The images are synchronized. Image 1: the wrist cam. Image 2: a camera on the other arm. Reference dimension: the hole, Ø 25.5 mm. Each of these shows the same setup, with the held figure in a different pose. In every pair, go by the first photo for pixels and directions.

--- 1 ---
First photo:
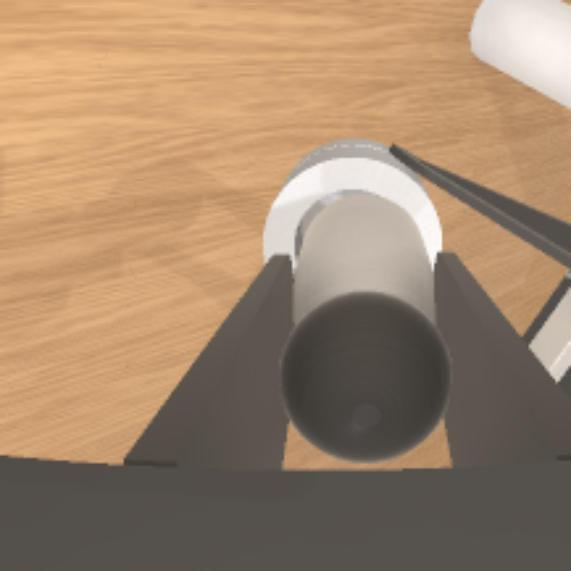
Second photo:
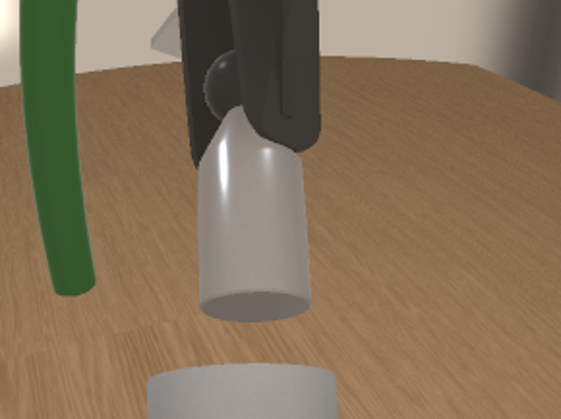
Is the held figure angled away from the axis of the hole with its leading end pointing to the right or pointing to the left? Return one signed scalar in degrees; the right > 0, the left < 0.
0.0
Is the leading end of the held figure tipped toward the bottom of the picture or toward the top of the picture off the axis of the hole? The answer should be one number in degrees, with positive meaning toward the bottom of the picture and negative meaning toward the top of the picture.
0.0
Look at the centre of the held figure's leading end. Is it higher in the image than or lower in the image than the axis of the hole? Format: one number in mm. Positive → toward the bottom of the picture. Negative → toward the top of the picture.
-2.7
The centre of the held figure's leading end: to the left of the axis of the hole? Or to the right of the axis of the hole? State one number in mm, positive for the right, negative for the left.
2.2
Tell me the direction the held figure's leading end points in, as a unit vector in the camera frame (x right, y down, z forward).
[-0.02, -0.18, 0.98]

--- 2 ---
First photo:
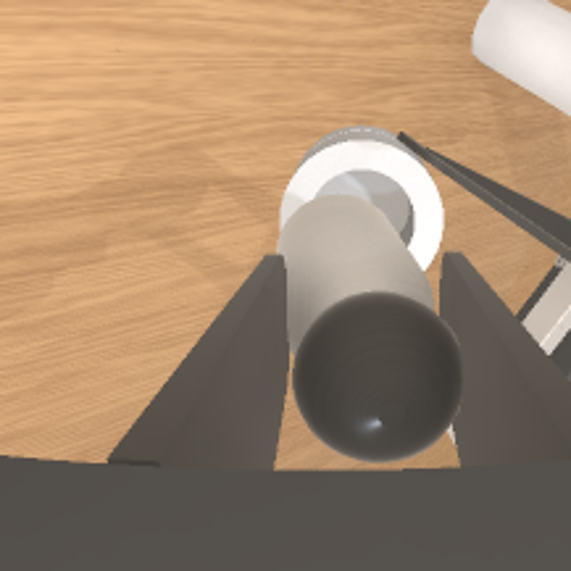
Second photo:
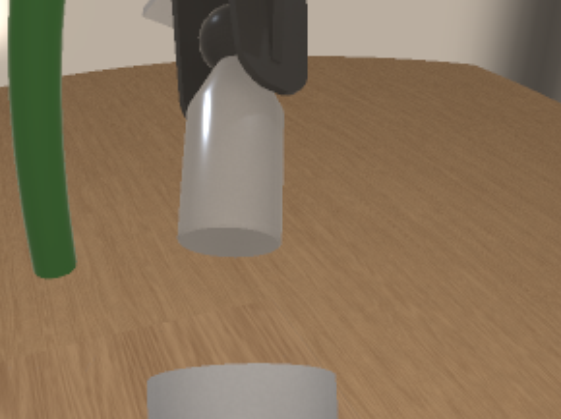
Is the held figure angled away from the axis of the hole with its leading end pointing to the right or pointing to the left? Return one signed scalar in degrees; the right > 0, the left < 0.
-6.6
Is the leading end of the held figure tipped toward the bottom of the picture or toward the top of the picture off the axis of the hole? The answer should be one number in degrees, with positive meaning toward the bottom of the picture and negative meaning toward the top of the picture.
-0.1
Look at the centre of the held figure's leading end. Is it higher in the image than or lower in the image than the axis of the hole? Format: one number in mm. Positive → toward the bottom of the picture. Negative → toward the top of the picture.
-1.1
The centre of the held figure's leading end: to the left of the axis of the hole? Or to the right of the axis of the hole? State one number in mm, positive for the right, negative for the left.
-4.8
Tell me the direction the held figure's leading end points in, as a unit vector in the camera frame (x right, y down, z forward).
[-0.14, -0.18, 0.97]

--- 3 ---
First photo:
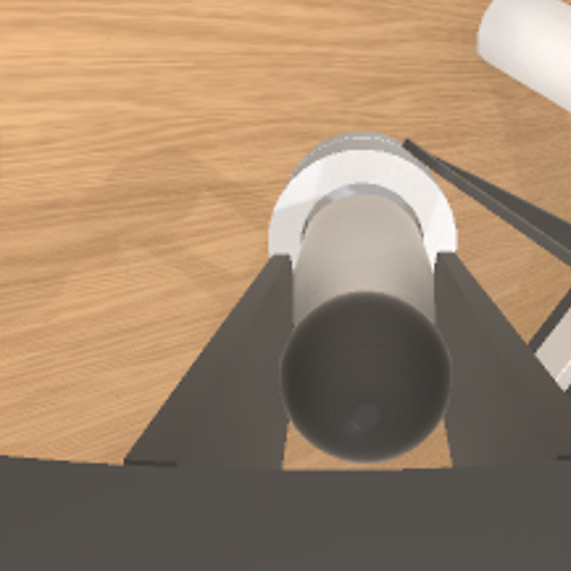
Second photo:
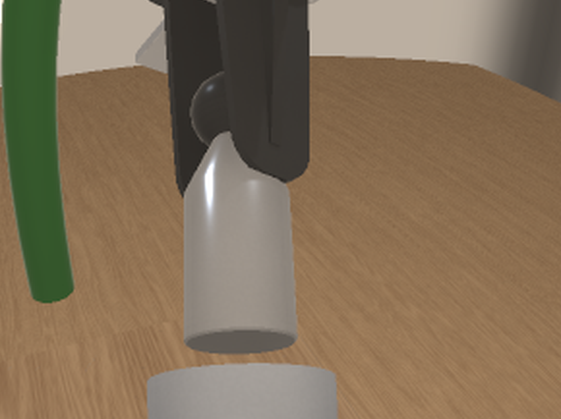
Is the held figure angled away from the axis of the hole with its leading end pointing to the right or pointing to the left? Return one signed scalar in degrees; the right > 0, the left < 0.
-0.2
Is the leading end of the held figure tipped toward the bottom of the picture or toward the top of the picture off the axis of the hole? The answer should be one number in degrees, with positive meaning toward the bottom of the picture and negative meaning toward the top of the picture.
0.0
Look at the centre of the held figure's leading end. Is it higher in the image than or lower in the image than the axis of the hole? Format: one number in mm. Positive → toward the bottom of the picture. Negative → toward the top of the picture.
-0.1
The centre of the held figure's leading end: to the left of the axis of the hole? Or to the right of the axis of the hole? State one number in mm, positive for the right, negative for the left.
0.0
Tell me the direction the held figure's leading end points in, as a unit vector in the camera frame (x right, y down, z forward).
[-0.02, -0.18, 0.98]

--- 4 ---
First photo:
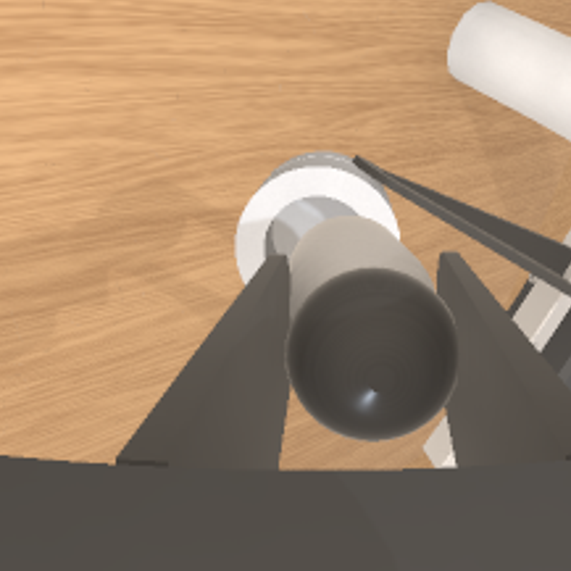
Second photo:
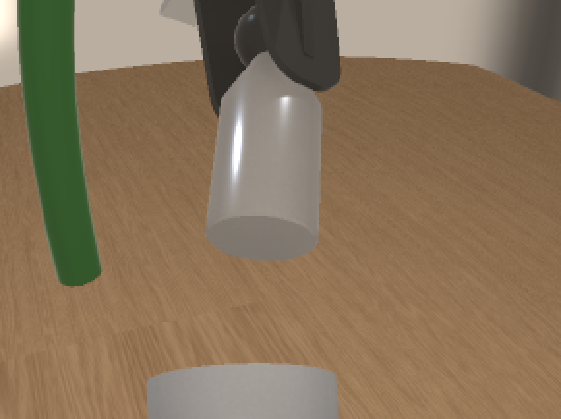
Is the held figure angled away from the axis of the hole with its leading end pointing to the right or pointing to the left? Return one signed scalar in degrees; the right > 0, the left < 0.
-2.8
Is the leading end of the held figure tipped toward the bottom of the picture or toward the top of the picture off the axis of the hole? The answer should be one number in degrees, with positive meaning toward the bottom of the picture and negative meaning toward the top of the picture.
5.4
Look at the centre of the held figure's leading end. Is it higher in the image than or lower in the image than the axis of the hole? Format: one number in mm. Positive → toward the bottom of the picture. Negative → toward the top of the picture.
-1.4
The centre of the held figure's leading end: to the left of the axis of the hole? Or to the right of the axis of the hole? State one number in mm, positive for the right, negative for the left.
7.3
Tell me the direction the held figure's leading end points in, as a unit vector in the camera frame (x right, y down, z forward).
[-0.09, -0.05, 1.00]

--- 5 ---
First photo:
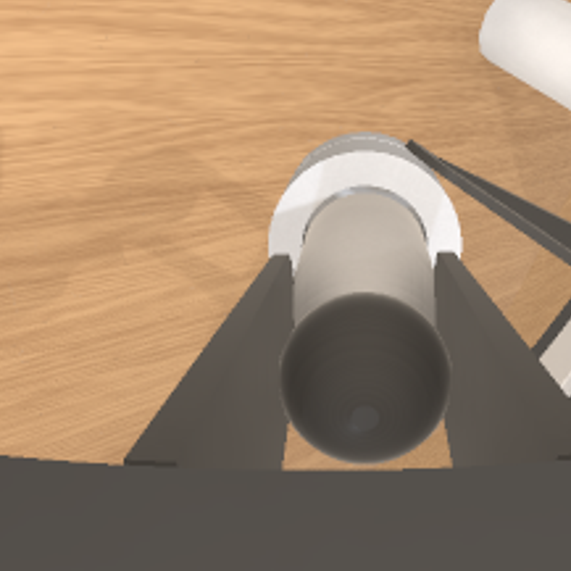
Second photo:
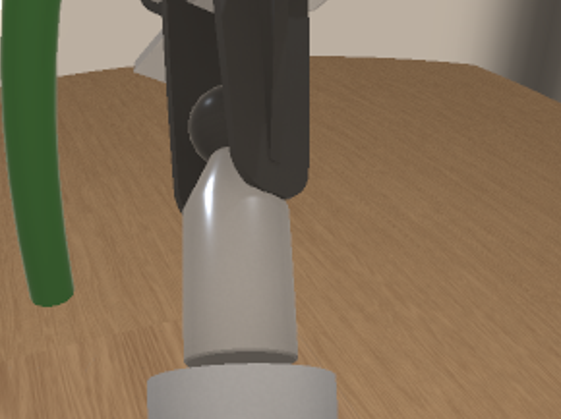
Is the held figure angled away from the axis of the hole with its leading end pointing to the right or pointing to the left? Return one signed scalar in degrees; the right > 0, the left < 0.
0.2
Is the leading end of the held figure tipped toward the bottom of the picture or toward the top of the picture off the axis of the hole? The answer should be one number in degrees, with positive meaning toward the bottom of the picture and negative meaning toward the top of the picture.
-0.3
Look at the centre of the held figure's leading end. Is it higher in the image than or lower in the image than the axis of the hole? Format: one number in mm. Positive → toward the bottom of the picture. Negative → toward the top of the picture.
-0.1
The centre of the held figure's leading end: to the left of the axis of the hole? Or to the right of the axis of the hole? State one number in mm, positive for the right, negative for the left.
0.0
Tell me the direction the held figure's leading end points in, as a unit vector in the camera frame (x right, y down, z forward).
[-0.01, -0.18, 0.98]

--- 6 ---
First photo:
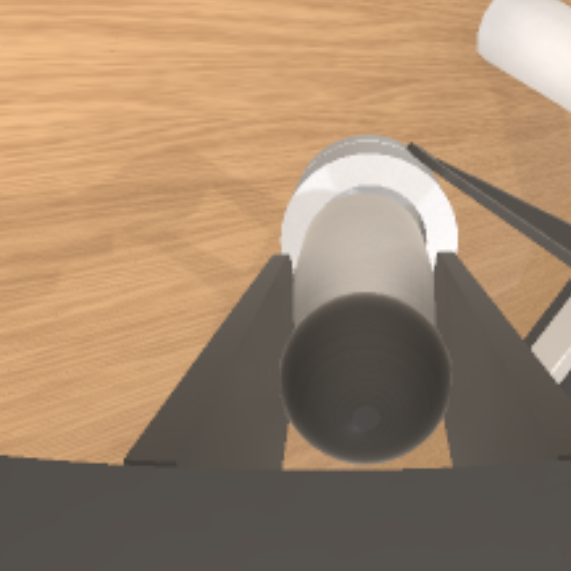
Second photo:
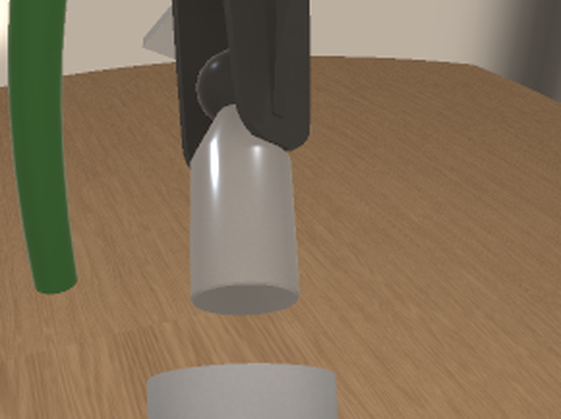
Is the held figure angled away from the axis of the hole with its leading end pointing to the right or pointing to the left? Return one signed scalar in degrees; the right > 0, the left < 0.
0.0
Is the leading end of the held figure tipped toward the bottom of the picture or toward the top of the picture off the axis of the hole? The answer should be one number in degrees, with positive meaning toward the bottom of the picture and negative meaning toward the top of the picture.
0.0
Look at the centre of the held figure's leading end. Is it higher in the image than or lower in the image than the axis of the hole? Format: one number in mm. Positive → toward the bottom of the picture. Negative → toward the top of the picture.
-2.6
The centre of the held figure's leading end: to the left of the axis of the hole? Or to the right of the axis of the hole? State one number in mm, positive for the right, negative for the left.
-1.4
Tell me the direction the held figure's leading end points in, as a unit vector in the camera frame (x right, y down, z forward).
[-0.02, -0.18, 0.98]
